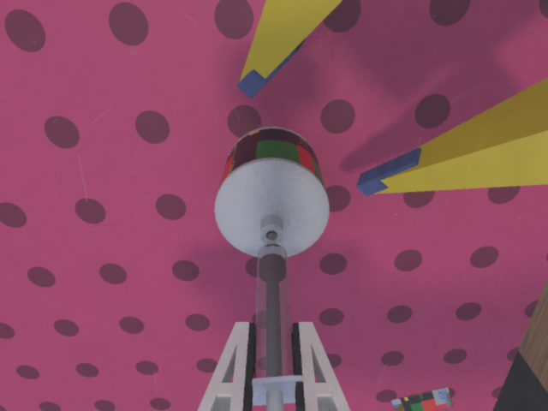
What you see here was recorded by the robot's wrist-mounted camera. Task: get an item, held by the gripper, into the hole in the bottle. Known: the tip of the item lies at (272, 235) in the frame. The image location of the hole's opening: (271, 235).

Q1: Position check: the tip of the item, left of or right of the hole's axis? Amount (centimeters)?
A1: 0.0 cm
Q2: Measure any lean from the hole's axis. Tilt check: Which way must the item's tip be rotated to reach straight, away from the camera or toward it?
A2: The tip must be rotated 7° away from the camera.
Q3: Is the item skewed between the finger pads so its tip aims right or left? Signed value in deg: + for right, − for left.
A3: -1
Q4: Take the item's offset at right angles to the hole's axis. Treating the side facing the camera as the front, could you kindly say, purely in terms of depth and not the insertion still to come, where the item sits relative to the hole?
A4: In front of it
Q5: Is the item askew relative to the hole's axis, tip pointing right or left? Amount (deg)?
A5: 1° left
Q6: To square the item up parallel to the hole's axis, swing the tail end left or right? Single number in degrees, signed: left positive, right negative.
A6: 1
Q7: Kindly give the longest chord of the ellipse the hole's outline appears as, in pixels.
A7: 12
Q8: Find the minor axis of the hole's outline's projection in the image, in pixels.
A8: 10
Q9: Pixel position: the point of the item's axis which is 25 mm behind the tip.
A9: (272, 278)
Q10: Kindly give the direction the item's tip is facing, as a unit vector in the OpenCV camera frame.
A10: [-0.02, -0.61, 0.80]
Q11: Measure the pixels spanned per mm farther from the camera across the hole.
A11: 1.8
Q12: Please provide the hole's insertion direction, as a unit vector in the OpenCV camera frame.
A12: [0.00, -0.50, 0.87]
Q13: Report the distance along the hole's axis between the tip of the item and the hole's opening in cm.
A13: 0.2 cm
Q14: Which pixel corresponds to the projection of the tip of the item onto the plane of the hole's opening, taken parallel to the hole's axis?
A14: (272, 232)
